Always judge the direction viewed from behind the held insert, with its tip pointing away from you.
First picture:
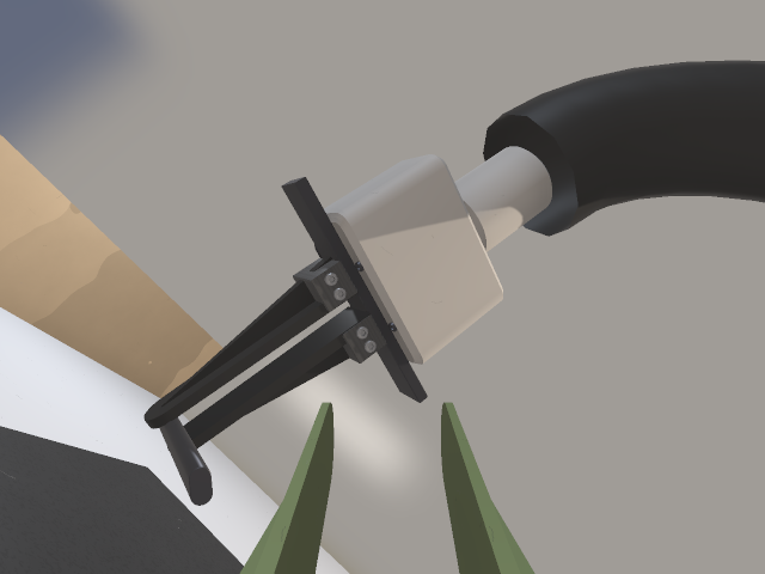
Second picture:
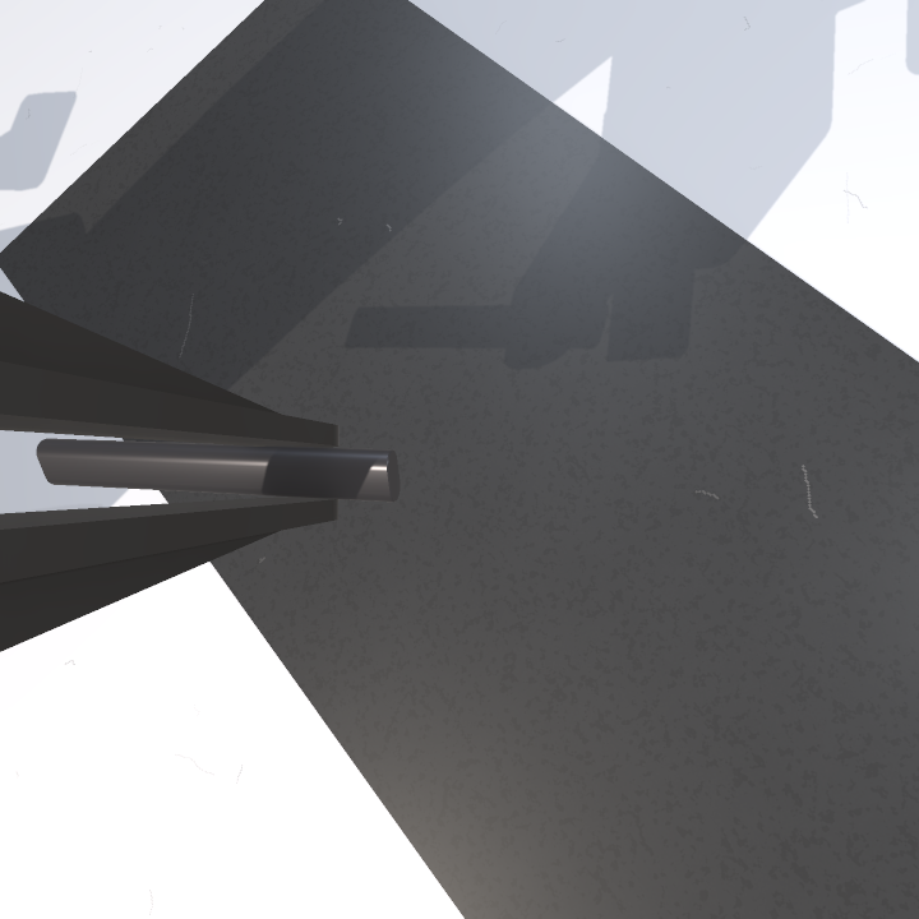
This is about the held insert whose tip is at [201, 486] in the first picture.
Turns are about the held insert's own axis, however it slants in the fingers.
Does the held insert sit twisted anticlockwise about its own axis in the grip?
yes
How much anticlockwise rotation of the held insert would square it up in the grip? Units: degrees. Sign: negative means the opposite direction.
-28
